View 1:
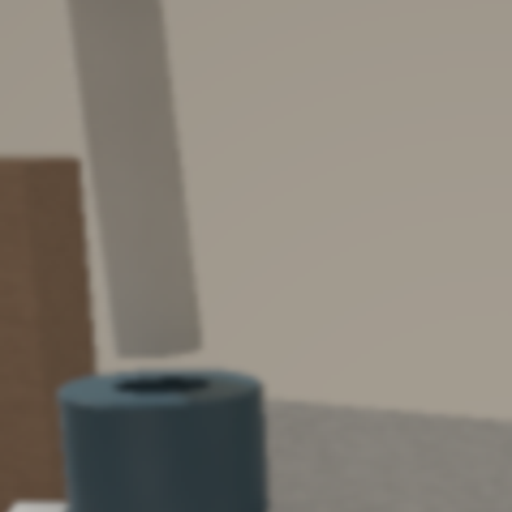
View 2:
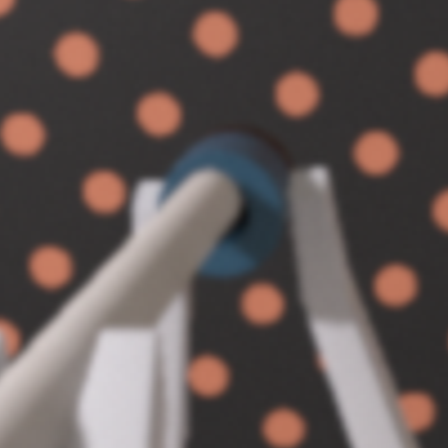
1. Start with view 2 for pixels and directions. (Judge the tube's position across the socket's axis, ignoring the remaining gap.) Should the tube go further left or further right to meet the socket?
right

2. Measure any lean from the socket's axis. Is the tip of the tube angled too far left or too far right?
Too far right

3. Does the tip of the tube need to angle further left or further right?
Further left

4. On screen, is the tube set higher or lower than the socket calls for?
higher

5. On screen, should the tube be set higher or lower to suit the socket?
lower

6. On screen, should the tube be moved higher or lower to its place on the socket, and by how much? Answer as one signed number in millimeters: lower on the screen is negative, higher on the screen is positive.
-3.3 mm
